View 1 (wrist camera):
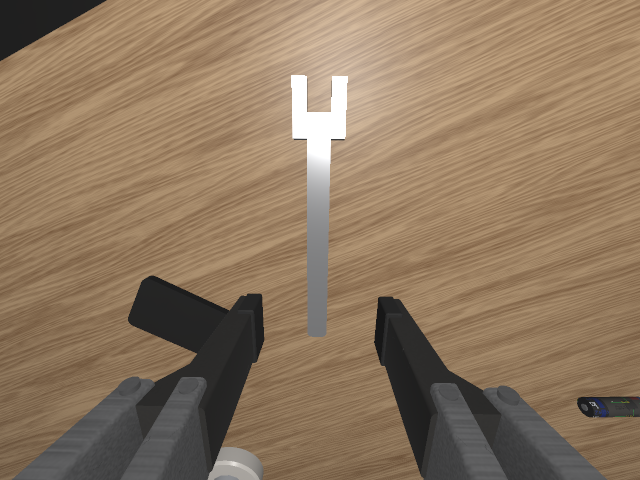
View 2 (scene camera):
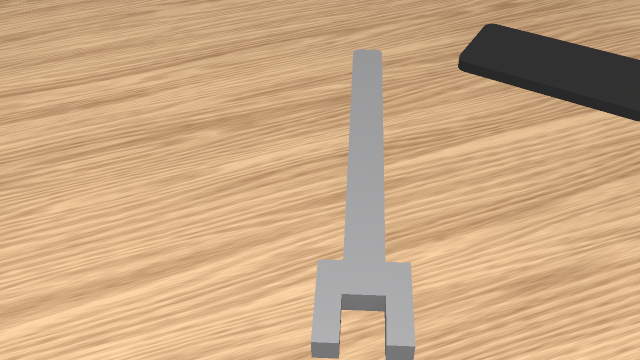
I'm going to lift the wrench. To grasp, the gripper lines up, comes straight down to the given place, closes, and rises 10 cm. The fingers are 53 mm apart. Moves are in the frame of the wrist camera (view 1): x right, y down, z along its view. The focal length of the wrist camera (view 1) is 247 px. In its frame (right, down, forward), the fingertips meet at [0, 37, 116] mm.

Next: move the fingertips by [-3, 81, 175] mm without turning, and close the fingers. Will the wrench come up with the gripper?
No

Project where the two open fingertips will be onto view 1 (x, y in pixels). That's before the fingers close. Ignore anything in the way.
[294, 340] and [339, 341]

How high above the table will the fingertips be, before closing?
6 mm

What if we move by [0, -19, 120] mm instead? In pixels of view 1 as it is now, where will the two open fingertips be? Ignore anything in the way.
[292, 258] and [347, 259]

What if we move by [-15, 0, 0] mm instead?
[232, 317] and [344, 320]

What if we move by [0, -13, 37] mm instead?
[277, 278] and [362, 280]

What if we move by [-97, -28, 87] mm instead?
[170, 250] and [234, 252]

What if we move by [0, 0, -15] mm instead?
[255, 329] and [384, 332]

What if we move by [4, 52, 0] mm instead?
[271, 428] and [383, 430]

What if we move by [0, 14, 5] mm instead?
[265, 343] and [373, 346]
